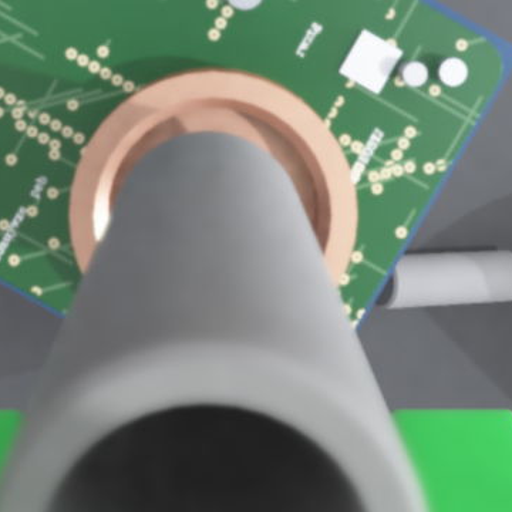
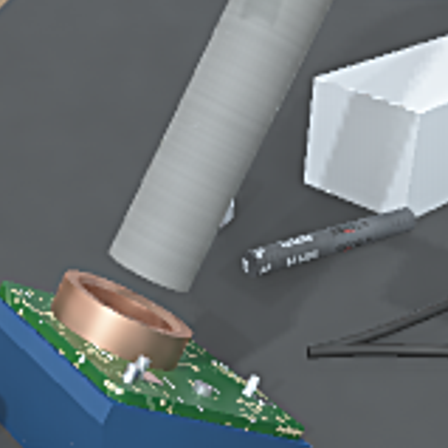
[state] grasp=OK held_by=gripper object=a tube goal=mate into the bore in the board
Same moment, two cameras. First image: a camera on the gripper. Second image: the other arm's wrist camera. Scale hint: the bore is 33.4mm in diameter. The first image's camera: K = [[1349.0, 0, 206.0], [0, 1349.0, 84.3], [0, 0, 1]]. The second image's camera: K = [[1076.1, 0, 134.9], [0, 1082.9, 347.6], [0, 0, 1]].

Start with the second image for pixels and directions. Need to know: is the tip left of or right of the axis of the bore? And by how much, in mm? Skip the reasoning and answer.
1 mm right
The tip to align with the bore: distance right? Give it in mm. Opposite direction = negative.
-1
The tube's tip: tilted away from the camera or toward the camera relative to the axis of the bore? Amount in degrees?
0°
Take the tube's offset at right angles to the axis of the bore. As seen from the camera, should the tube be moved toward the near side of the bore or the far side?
near
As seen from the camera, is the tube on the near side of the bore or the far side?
far
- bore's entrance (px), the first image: (213, 215)
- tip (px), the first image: (207, 224)
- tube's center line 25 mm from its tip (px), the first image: (207, 259)
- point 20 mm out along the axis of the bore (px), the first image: (213, 239)
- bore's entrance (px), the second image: (129, 303)
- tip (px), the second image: (148, 271)
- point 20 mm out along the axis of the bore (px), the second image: (157, 247)
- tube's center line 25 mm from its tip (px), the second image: (183, 199)
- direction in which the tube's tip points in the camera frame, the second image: [-0.43, 0.87, 0.22]
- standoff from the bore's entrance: 12 mm
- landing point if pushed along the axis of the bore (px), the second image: (132, 304)
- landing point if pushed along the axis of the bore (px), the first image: (207, 211)
